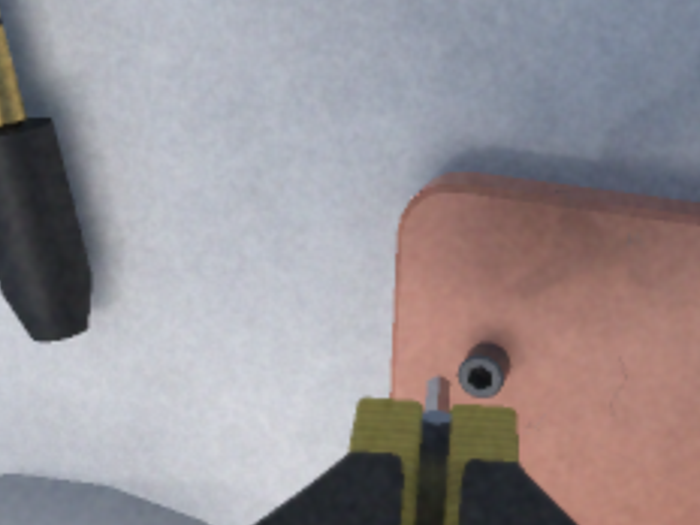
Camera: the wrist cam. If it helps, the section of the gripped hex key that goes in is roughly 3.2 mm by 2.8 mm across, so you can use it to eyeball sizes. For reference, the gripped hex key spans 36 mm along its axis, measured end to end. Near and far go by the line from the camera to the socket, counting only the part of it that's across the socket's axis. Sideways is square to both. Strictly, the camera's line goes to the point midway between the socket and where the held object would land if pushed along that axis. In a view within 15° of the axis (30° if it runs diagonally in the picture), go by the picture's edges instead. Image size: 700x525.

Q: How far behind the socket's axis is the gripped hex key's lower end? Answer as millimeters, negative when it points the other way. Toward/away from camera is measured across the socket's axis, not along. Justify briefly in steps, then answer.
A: Leading end at (438, 386), socket at (480, 378)
Gap along the axis ≈ 11.3 mm
Pushed straight in, it lands at (460, 351)
Its miss has a component of 12.5 px toward the viewer
Scale that way ≈ 7.04 px/mm
Offset = 12.5 / 7.04 = 1.8 mm
Answer: -1.8

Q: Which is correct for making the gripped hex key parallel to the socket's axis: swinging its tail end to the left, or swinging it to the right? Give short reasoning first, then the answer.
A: Leading end at (438, 386)
30 mm back along its center line: (430, 506)
If it were straight, that would be at (366, 502)
The difference has a component of 57.5 px to the right
At about 9.86 px/mm, that's 57.5 / 9.86 = 5.8 mm
Its tail end leans asin(5.8 / 30) = 11° that way, so its leading end points to the left
Answer: Left

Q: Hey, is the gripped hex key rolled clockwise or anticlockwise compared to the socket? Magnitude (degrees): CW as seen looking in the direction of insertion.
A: Unclear from this view: somewhere between 13 degrees clockwise and 18 degrees anticlockwise. I'd look again from closer, or from another side.
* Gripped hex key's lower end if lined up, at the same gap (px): (459, 414)
